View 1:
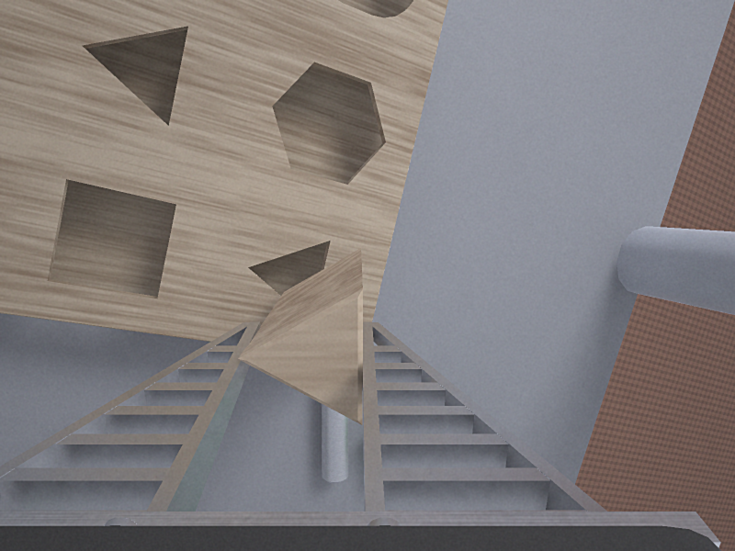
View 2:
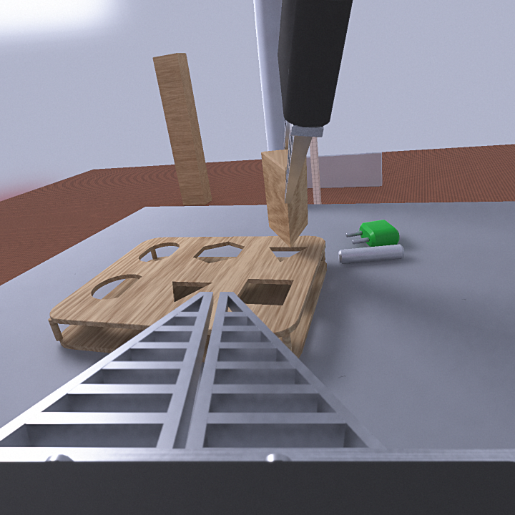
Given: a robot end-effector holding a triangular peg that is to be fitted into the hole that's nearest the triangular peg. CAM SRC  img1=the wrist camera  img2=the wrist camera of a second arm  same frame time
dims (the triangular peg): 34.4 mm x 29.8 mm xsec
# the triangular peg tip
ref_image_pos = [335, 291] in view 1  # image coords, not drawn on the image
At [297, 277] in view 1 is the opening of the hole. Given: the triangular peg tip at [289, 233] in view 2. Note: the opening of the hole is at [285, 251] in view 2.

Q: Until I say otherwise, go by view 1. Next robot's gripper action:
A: Tilt the triangular peg's tail end 19° to the right, pivoting on its tip. Turn it 14° clockwise, as seen from its tail end. Move the triangular peg 12 mm to the left and 4 mm toward the top of the picture. Then guide it straight in.
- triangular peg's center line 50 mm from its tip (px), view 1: [327, 328]
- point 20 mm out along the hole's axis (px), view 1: [309, 285]
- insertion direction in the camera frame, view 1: [-0.33, -0.15, 0.93]
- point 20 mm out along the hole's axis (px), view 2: [283, 230]
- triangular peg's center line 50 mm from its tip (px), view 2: [285, 185]
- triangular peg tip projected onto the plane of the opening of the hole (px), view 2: [290, 245]
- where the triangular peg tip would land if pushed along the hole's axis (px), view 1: [327, 286]
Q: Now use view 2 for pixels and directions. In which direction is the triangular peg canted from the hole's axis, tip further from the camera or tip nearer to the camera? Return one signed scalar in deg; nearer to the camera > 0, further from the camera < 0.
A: -19
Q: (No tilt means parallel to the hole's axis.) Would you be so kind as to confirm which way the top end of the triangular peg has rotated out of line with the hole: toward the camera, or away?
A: Toward
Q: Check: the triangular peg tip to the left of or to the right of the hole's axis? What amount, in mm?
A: right, 5 mm
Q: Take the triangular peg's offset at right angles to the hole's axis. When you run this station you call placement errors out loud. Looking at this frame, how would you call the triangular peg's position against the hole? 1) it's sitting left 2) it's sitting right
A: 2
